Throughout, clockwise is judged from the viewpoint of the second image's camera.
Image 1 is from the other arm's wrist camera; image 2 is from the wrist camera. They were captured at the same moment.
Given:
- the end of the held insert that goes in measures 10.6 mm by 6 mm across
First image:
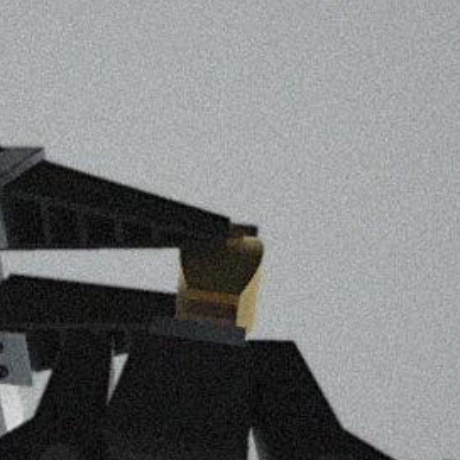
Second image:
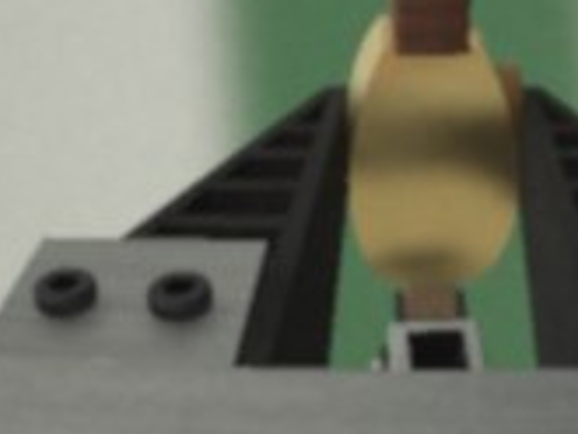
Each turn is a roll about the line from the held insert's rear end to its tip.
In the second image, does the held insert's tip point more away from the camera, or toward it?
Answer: Away
